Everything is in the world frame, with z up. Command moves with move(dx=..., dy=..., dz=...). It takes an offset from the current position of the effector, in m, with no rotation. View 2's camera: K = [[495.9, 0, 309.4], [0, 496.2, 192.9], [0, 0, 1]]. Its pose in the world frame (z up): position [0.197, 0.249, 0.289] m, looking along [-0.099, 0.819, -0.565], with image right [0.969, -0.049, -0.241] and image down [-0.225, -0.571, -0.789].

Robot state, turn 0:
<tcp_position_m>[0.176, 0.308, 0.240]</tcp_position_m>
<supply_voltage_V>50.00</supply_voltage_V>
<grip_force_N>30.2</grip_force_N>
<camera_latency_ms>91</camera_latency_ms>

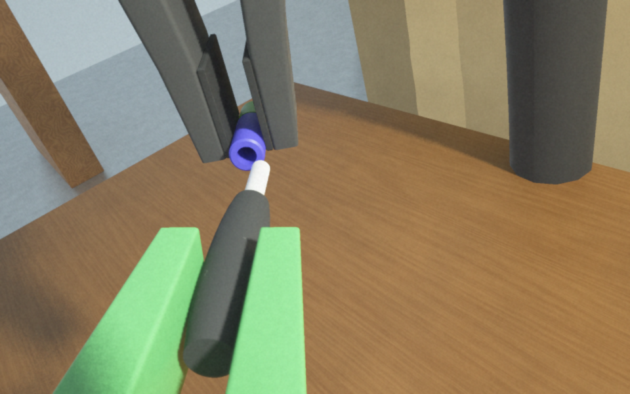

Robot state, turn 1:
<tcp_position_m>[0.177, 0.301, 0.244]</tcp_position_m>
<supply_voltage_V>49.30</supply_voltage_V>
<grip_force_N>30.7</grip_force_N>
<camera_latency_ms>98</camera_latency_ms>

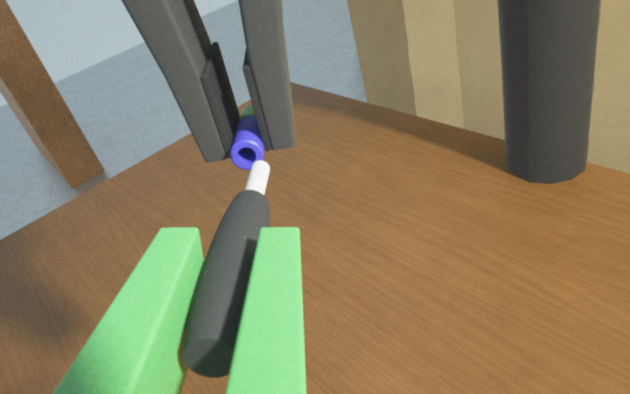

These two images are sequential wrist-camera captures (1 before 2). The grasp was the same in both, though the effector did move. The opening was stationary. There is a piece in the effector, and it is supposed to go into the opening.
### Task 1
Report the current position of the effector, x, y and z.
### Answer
[0.177, 0.301, 0.244]
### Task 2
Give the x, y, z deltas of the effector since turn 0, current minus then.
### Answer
[0.001, -0.007, 0.004]
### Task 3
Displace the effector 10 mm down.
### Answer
move(dx=0.000, dy=0.000, dz=-0.010)
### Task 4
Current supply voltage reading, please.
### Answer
49.30 V
